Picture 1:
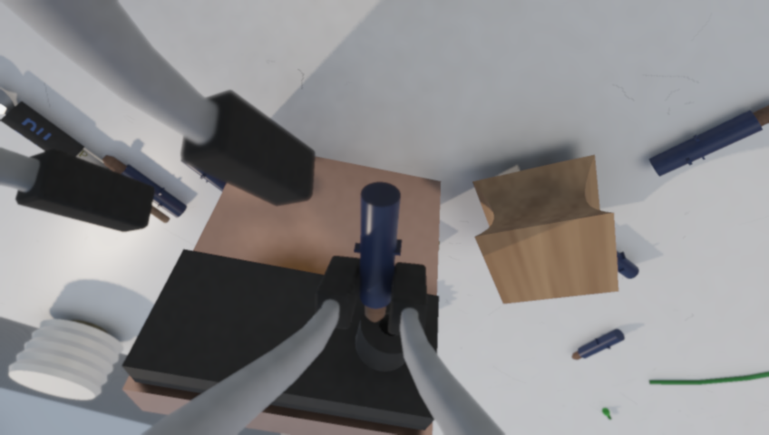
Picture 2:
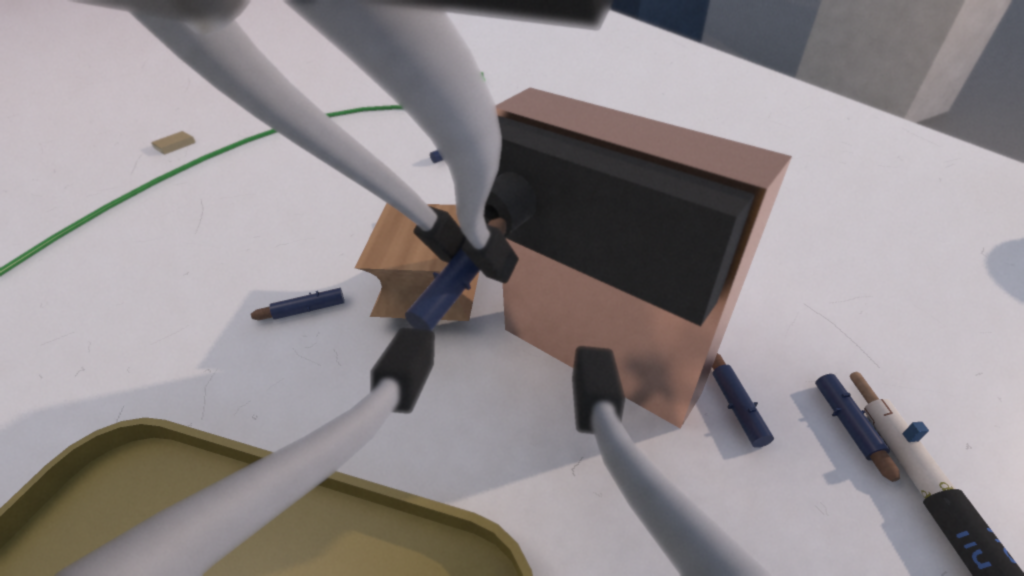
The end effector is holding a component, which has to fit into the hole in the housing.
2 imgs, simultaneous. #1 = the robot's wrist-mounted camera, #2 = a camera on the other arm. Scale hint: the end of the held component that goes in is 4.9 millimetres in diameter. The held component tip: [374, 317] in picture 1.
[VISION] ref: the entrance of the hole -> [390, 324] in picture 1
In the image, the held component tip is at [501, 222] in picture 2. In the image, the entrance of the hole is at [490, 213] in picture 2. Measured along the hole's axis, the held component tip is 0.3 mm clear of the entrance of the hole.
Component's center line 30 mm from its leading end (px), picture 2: [436, 301]

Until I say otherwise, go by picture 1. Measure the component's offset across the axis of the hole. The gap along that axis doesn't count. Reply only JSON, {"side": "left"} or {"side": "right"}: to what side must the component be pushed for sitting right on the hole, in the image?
{"side": "right"}

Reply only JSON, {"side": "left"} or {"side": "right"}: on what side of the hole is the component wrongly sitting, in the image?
{"side": "left"}

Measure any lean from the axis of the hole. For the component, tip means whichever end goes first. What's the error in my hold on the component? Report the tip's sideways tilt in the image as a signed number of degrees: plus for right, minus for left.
9°
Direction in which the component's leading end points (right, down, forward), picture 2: [0.50, -0.68, 0.53]
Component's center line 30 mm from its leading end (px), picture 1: [379, 223]
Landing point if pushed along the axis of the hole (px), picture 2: [502, 221]
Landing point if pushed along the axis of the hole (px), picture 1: [374, 317]
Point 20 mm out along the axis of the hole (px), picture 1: [408, 279]
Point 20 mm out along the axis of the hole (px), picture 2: [438, 251]

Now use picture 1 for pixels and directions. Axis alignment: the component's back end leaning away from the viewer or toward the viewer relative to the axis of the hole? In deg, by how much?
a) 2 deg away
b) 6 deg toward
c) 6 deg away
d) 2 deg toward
c

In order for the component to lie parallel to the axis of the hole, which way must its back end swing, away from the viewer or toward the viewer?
Toward

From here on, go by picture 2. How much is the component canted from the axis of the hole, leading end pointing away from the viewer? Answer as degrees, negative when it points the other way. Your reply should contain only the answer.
0
